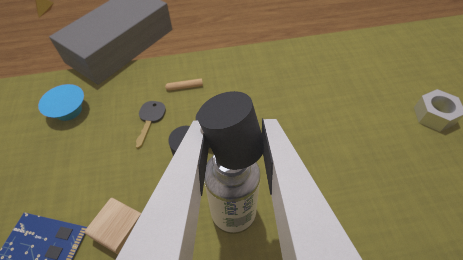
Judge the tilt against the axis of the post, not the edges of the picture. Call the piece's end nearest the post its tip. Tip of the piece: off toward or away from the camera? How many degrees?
Toward, 12.0°
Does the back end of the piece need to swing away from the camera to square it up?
No
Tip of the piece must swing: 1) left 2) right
1
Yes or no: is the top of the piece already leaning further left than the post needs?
yes
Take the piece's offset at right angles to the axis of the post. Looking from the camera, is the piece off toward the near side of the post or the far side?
Near side
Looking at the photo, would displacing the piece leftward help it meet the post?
Yes
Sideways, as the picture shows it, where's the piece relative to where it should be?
Too far right
